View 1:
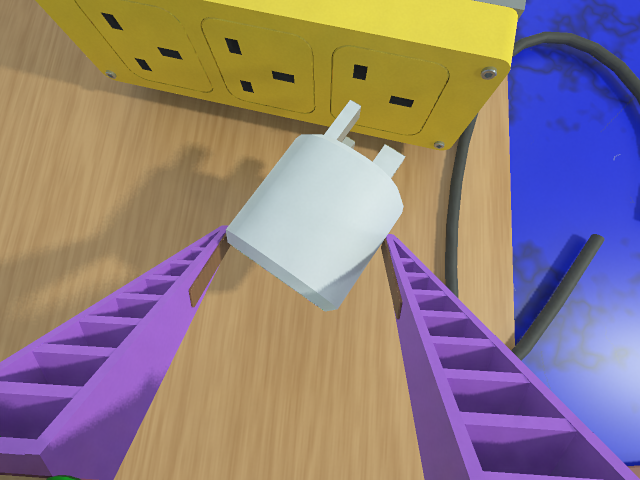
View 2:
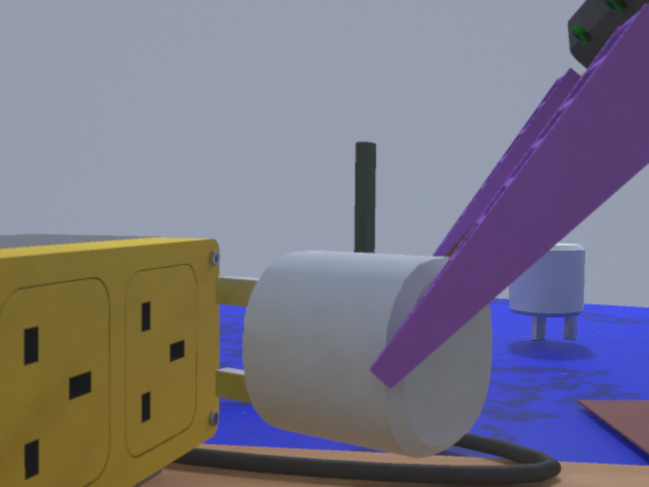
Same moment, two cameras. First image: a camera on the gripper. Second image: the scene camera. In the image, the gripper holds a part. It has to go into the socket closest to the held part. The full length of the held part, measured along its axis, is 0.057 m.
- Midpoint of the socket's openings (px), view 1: [381, 97]
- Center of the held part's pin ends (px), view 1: [376, 140]
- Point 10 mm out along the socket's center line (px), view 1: [376, 121]
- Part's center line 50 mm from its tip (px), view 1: [291, 259]
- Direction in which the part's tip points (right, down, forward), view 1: [0.57, -0.80, 0.17]
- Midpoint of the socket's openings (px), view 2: [163, 355]
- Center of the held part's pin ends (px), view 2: [247, 331]
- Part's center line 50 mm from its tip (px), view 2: [421, 353]
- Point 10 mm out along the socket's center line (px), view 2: [200, 357]
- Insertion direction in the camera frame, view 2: [-0.96, -0.02, 0.28]
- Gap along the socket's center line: 21.9 mm
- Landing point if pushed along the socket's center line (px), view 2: [166, 326]
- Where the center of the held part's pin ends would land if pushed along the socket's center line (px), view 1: [388, 85]

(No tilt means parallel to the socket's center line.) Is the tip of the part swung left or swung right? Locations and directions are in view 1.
It's swung right.

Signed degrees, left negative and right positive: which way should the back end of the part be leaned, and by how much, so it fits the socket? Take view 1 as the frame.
+21°

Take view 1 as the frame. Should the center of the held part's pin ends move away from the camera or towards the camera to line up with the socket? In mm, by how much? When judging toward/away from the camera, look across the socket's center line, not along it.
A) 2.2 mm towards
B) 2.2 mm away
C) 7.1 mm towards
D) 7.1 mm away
D
